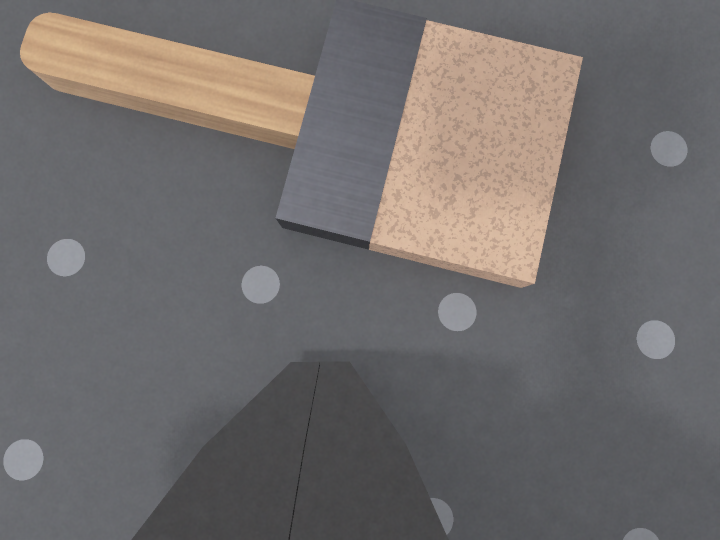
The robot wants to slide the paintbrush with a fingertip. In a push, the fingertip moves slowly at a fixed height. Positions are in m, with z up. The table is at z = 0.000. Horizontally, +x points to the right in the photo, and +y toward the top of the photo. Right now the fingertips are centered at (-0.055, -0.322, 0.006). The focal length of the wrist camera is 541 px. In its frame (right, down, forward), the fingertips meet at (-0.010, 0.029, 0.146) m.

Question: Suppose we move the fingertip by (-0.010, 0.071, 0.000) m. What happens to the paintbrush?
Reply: It slides, and turns clockwise by about 20° (seen from above).

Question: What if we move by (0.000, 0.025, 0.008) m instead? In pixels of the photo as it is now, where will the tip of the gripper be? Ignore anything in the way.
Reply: (320, 283)
